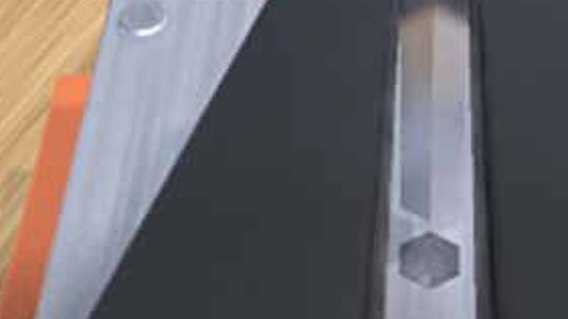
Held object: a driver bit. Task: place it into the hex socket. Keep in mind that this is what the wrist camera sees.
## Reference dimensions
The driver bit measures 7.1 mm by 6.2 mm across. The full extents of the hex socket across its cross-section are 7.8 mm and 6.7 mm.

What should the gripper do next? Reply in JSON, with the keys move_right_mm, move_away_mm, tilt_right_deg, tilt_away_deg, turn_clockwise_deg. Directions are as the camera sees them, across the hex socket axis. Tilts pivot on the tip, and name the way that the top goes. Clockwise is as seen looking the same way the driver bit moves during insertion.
{"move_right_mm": 0.0, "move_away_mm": -0.1, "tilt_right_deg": 0, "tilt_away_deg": 0, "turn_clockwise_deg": 0}

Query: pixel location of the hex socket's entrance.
(429, 259)

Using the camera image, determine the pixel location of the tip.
(430, 196)

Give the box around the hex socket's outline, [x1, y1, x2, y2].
[398, 232, 460, 288]

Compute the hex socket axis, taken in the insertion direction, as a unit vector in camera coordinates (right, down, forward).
[0.00, 0.71, 0.70]

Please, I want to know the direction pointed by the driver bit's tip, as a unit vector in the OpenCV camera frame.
[-0.01, 0.71, 0.70]
